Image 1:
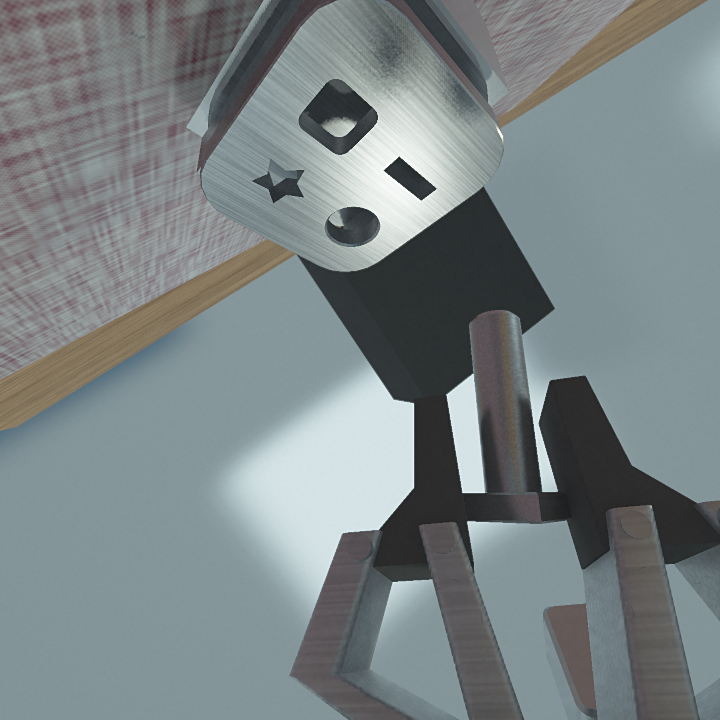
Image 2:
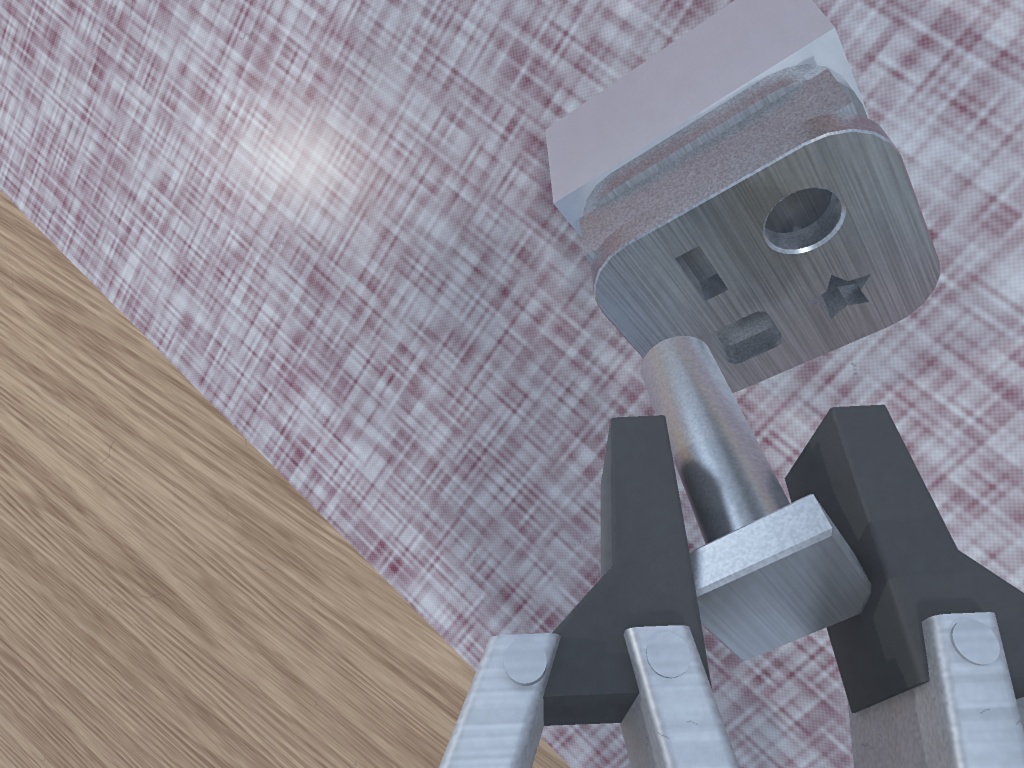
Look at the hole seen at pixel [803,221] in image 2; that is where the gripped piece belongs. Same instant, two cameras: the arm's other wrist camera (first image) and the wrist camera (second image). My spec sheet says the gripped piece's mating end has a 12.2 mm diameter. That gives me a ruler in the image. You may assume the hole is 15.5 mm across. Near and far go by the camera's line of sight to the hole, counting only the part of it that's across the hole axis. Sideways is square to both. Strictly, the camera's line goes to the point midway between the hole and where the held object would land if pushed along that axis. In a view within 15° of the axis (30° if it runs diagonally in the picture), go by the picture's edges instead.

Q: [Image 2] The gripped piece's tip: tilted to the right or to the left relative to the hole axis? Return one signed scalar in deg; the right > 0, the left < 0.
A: -8
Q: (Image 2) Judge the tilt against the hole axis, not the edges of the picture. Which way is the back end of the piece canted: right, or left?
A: It's canted right.
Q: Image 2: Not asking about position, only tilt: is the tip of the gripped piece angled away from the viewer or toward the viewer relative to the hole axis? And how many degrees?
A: Away, 5°
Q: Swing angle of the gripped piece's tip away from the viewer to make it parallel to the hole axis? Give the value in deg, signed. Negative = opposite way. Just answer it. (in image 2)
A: -5
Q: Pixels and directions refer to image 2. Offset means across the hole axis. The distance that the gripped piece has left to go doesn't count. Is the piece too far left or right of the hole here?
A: left
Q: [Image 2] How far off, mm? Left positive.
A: 30 mm
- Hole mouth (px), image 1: (352, 227)
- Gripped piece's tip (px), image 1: (493, 317)
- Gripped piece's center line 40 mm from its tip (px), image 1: (512, 482)
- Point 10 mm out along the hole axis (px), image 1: (354, 253)
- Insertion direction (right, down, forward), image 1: [-0.06, -0.90, 0.44]
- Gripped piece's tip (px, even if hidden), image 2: (673, 359)
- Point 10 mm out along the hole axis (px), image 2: (819, 251)
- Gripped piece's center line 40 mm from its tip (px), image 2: (759, 550)
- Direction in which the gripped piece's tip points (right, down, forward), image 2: [-0.10, -0.63, 0.77]
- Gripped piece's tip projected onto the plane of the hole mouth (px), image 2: (640, 227)
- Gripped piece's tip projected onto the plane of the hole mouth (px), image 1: (467, 206)
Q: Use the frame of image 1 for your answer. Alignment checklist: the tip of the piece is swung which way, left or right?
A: right
